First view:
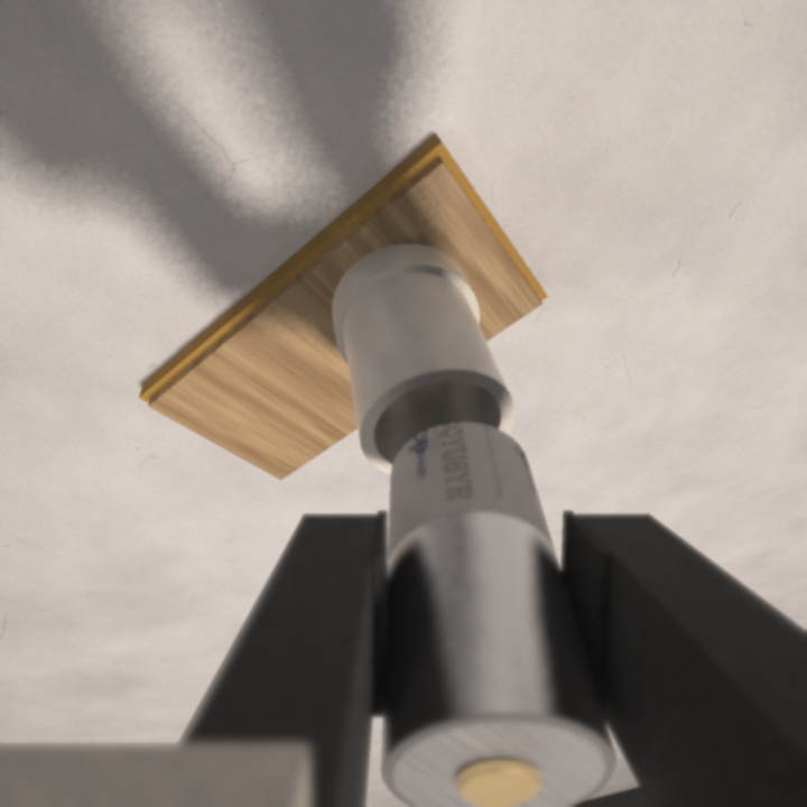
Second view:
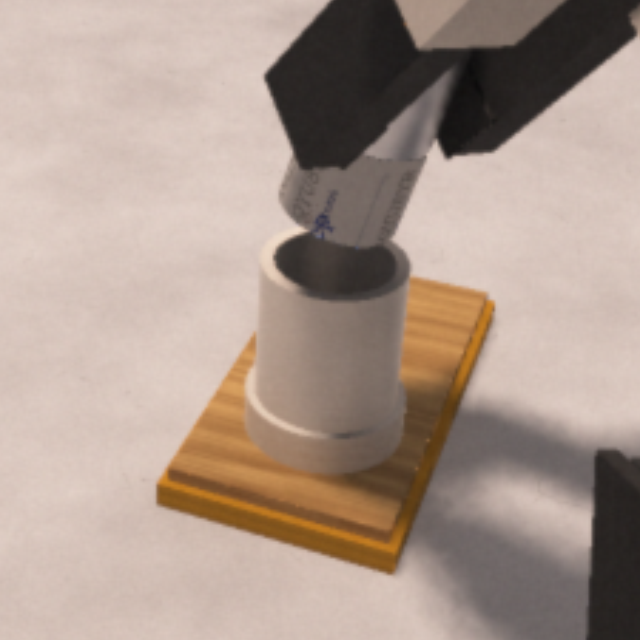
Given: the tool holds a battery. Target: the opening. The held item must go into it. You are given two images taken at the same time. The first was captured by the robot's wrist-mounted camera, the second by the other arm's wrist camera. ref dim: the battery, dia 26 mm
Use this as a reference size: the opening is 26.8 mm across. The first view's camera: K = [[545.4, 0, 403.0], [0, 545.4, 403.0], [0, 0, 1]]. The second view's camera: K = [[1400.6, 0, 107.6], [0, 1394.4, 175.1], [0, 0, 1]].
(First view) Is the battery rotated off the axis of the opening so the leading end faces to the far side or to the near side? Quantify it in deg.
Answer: Far side, 13 degrees
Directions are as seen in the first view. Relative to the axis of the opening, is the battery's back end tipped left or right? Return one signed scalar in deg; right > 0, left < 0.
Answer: -7
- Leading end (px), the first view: (459, 477)
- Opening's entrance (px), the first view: (438, 429)
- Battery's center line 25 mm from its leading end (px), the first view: (473, 588)
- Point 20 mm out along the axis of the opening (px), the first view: (462, 510)
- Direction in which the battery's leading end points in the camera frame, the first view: [0.00, -0.55, 0.83]
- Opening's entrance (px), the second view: (335, 260)
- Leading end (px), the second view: (336, 211)
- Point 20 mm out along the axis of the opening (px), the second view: (341, 180)
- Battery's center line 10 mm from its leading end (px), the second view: (351, 173)
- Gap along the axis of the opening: 13.2 mm
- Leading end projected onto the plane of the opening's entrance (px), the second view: (332, 263)
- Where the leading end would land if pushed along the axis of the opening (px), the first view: (443, 426)
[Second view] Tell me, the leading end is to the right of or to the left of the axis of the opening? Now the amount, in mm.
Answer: Left, 0.4 mm
